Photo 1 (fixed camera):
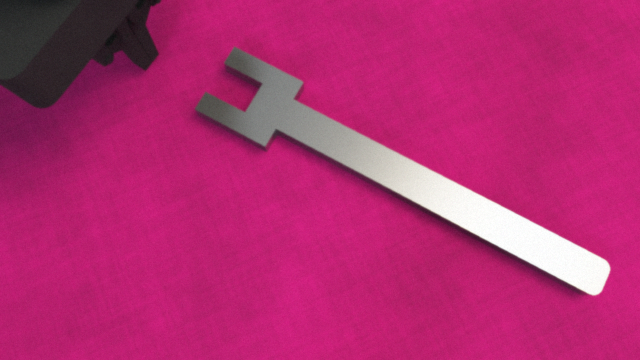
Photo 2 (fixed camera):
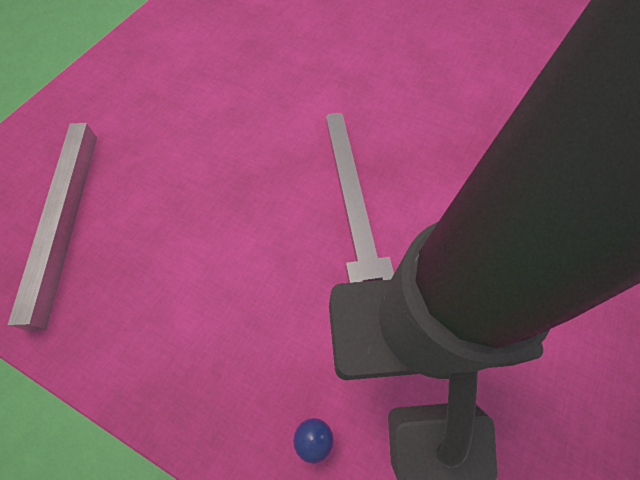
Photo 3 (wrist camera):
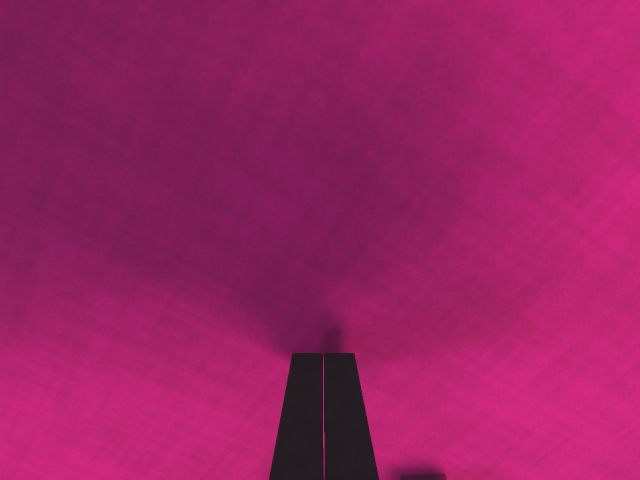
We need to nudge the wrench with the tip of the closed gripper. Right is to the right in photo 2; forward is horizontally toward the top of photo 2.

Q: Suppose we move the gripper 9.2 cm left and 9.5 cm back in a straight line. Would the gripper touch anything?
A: Yes
